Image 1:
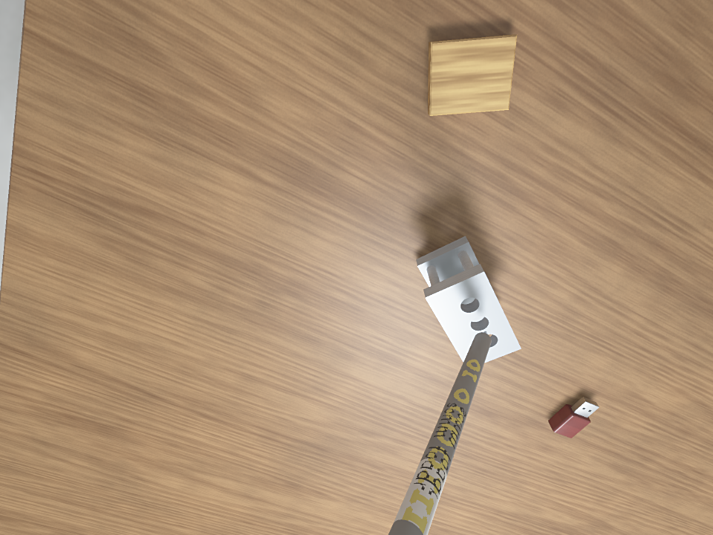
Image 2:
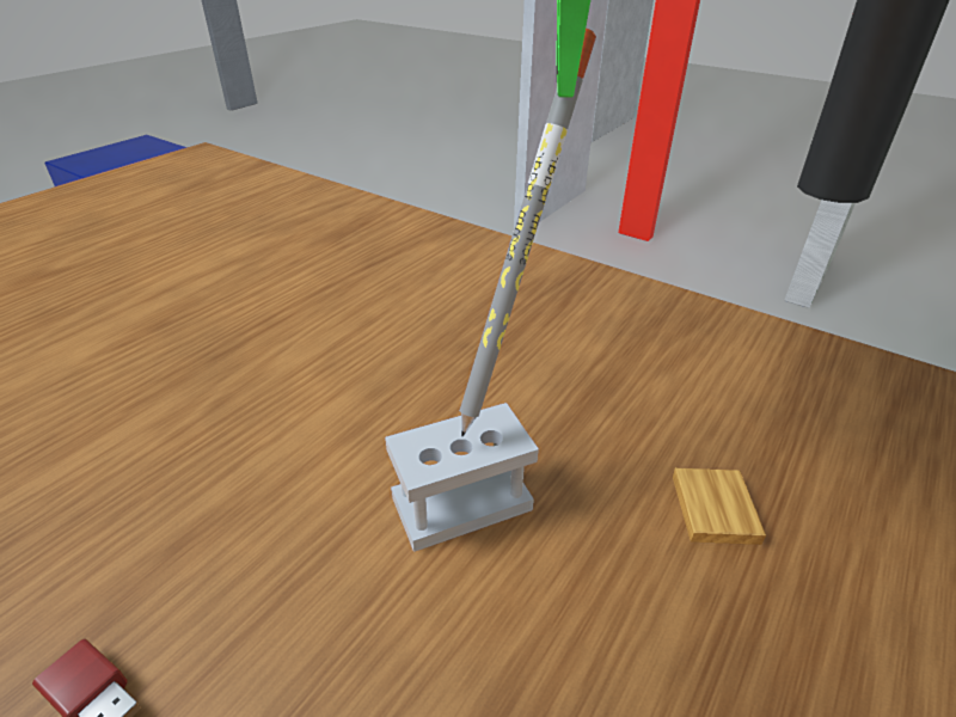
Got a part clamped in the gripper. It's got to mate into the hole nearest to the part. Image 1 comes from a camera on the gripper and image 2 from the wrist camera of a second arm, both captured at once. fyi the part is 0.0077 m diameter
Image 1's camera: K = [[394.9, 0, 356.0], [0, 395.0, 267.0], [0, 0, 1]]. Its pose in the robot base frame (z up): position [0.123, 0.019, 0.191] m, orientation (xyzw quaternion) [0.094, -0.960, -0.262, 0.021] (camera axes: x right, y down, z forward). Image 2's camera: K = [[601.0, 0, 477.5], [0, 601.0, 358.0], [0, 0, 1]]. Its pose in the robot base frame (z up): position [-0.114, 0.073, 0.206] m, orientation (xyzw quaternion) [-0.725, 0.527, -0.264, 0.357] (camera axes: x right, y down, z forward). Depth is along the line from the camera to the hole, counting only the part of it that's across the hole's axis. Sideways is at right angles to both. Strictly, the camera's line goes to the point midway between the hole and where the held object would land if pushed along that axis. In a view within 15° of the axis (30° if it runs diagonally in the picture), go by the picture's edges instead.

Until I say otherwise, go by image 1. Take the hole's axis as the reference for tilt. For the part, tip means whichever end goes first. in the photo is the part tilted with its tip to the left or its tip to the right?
right
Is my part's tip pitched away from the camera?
Yes.
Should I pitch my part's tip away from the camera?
No.
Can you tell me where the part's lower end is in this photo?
(485, 331)
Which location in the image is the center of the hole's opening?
(479, 323)
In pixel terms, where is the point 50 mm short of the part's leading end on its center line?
(465, 384)
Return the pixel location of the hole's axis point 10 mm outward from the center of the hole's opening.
(485, 337)
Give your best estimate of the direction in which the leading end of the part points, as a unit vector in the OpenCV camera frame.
[0.43, -0.25, 0.87]
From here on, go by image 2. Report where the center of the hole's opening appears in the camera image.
(461, 447)
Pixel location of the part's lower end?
(462, 436)
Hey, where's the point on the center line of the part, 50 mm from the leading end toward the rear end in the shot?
(500, 311)
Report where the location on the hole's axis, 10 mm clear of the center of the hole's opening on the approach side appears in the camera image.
(461, 428)
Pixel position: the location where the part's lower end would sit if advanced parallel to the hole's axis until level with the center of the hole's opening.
(462, 449)
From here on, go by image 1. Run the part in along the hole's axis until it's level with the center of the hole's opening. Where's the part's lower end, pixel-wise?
(482, 322)
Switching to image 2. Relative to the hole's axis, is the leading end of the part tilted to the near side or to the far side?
Near side
